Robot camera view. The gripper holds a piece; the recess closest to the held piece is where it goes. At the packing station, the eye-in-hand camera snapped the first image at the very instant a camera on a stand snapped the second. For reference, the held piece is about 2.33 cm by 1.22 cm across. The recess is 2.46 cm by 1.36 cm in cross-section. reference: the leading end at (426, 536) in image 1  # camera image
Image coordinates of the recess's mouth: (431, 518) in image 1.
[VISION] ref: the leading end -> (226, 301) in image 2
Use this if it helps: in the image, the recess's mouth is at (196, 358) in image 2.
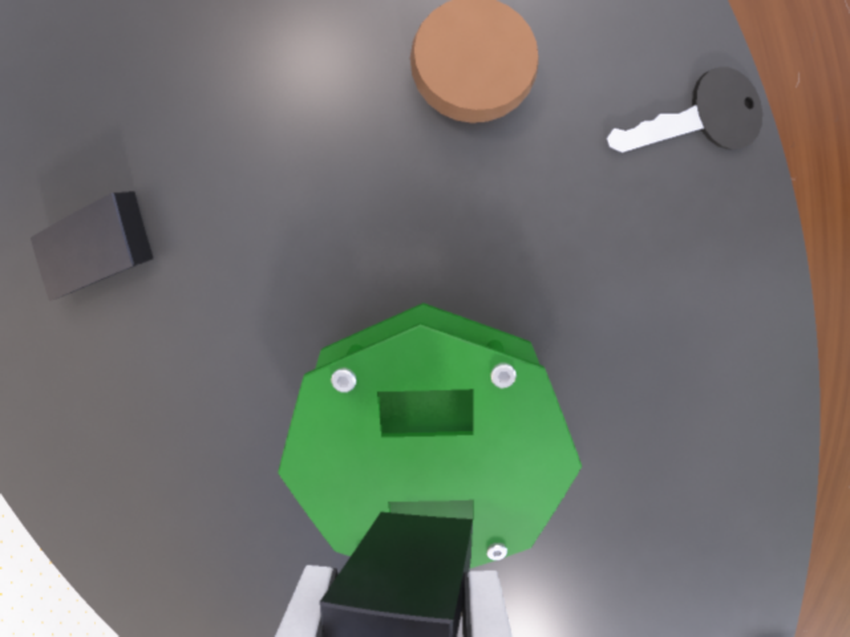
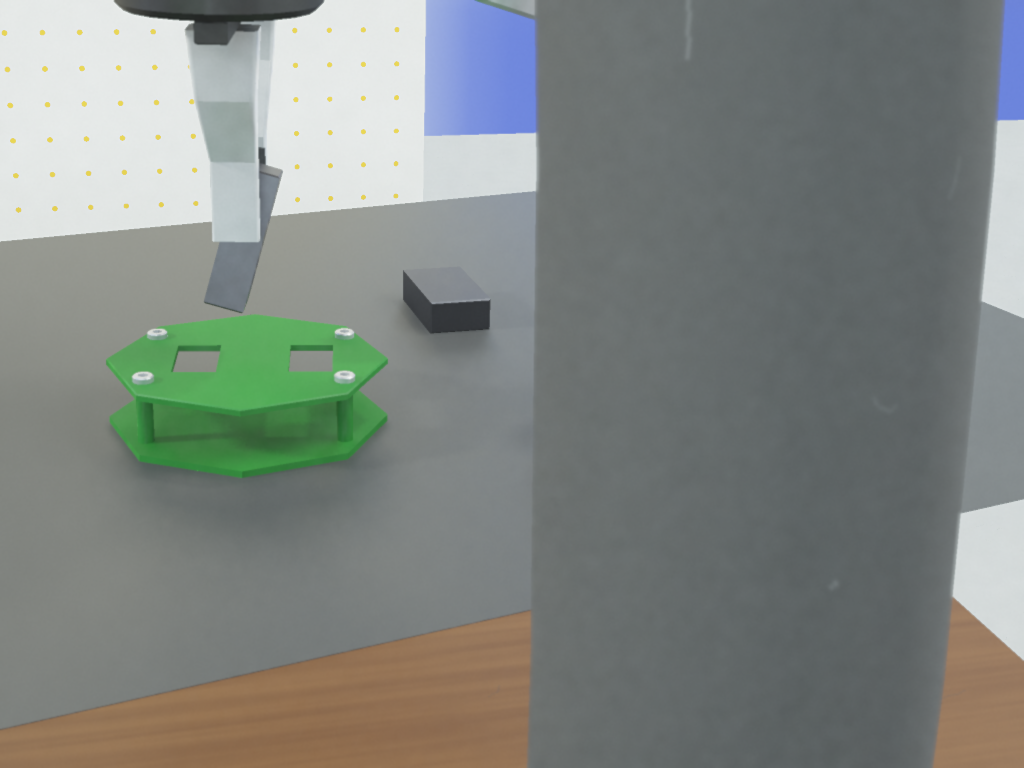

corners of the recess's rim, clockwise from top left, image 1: (388, 501), (473, 499), (472, 533), (391, 535)
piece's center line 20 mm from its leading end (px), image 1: (410, 575)
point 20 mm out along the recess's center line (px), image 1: (430, 566)
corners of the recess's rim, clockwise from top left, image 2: (178, 345), (221, 345), (215, 372), (170, 372)
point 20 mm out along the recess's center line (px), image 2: (194, 297)
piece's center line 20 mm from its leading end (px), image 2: (242, 240)
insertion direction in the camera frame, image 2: [-0.03, 0.93, 0.36]
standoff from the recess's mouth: 18 mm
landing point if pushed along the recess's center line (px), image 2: (227, 357)
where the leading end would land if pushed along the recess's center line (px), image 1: (428, 493)
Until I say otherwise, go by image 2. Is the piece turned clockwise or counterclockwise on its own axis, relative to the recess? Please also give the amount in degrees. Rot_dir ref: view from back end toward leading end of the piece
1.7 degrees clockwise
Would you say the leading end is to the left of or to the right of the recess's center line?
right
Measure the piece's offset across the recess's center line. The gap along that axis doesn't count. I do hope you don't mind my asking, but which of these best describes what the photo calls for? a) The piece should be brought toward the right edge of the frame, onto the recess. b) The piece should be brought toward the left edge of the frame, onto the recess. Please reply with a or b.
b
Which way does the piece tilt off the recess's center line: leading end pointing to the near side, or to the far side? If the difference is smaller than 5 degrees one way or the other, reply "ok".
near side
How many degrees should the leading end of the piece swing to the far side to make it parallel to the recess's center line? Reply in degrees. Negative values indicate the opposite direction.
+6.3
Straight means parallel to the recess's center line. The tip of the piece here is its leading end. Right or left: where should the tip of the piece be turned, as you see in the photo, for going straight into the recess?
right
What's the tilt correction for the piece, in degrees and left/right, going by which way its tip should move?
16.5° right
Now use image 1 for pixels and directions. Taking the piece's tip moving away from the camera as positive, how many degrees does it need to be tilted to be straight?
-15.5°
